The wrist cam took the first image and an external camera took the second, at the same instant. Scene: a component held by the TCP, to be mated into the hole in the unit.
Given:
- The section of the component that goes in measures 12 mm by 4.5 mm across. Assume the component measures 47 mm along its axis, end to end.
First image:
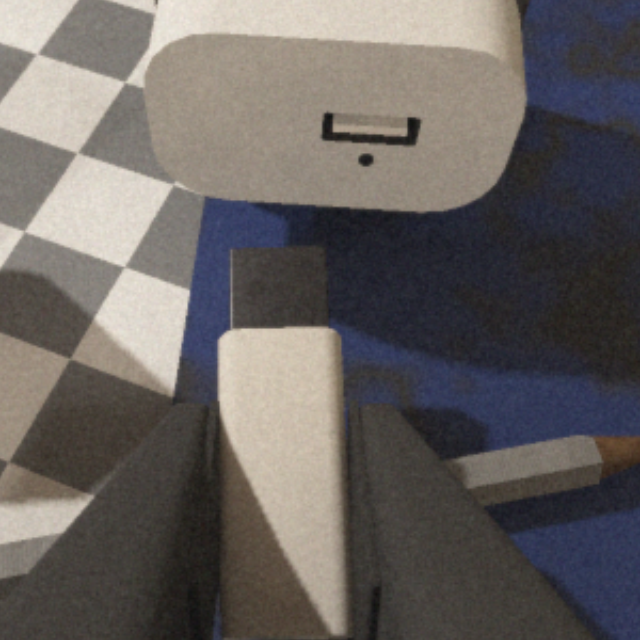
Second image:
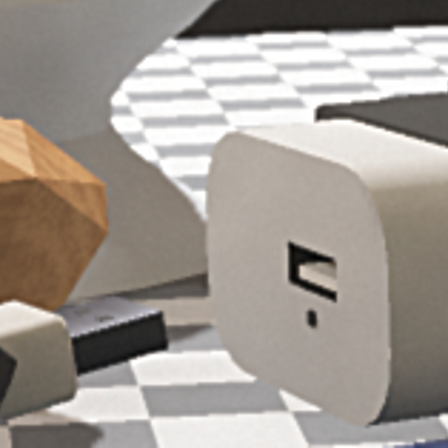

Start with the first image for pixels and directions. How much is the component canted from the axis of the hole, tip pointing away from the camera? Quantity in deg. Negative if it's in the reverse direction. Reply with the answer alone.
-7
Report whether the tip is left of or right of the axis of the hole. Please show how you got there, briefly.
Tip at (277, 255), hole at (370, 129)
Gap along the axis ≈ 16.1 mm
Pushed straight in, it lands at (285, 156)
Its miss has a component of 82.8 px left
Scale that way ≈ 7.65 px/mm
Offset = 82.8 / 7.65 = 10.8 mm
Answer: left
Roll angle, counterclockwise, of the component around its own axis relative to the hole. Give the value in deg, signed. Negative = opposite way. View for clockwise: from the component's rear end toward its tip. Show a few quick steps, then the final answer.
Across its tip, its midline runs from (229, 256) to (325, 254)
Matched to the hole, that would run from (229, 255) to (325, 254)
So it's rolled about 1° counterclockwise
Answer: +1
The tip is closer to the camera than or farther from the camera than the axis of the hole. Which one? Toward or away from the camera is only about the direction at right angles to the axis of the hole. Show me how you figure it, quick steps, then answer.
The first image: tip at (277, 255), hole at (370, 129)
The second image: tip at (141, 321), hole at (311, 271)
Let g be the gap along the axis, d the offset away from the first image's camera, and s the offset to the right in the first image
s ≈ -10.8 mm
In the first image it looks 14.8 mm out along the axis: 0.71 g + 0.7 d + 0.05 s = 14.8
In the second image it looks 3.3 mm across the axis (down is positive): 0.98 d + 0.2 s = 3.3
Solving: g = 16.1 mm, d = 5.6 mm
Answer: farther
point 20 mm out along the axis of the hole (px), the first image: (367, 258)
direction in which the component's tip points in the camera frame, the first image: [-0.03, -0.95, 0.31]
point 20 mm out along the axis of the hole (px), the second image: (145, 291)
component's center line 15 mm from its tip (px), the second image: (22, 356)
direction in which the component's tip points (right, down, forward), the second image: [0.88, -0.18, 0.45]
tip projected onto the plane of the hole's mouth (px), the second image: (272, 305)
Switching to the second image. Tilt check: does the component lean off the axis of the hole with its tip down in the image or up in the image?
up
